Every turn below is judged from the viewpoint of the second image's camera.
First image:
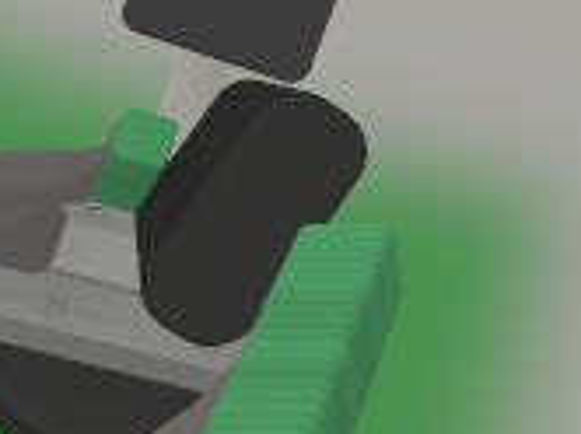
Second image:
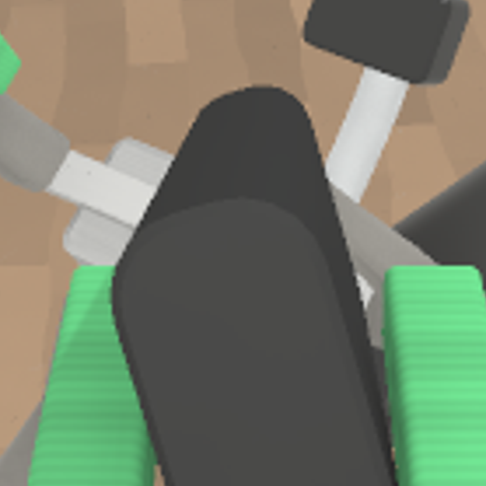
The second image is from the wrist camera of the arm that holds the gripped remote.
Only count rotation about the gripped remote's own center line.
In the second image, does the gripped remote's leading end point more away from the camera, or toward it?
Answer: Away

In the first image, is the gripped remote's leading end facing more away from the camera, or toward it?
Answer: Toward

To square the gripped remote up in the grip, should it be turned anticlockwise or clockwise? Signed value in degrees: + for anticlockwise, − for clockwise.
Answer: -16
